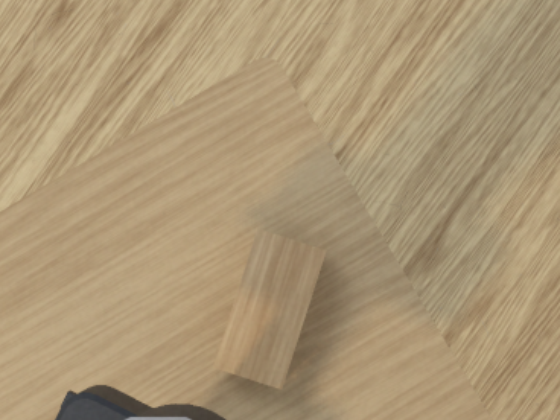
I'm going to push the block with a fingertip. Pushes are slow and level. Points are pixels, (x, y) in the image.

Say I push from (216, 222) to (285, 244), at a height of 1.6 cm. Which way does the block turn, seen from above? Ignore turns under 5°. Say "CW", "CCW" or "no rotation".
CW
